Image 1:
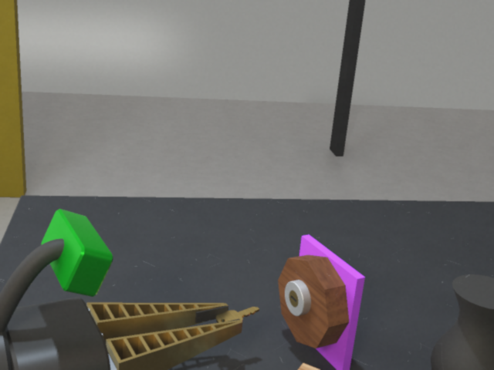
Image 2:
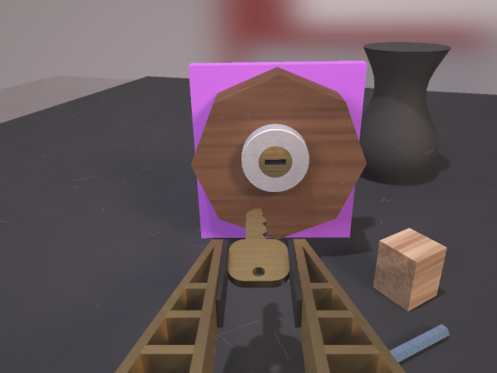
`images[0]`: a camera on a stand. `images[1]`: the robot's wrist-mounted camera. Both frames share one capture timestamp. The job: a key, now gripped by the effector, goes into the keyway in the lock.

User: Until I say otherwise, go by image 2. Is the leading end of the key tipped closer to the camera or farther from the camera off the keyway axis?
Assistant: Closer
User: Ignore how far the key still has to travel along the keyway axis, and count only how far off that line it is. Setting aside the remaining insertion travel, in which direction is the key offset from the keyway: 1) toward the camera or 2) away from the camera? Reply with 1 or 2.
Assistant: 2
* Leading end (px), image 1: [258, 309]
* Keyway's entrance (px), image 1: [293, 298]
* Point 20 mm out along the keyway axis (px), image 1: [273, 303]
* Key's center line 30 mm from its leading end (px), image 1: [227, 320]
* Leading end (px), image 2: [257, 210]
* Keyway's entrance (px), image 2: [275, 162]
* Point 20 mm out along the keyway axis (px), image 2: [277, 180]
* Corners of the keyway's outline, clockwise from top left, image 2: [264, 159], [286, 159], [285, 164], [264, 164]
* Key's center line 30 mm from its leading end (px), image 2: [258, 266]
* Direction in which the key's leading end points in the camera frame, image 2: [0.01, -0.55, 0.84]
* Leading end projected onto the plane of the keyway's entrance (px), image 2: [257, 179]
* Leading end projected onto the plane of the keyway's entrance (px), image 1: [287, 302]
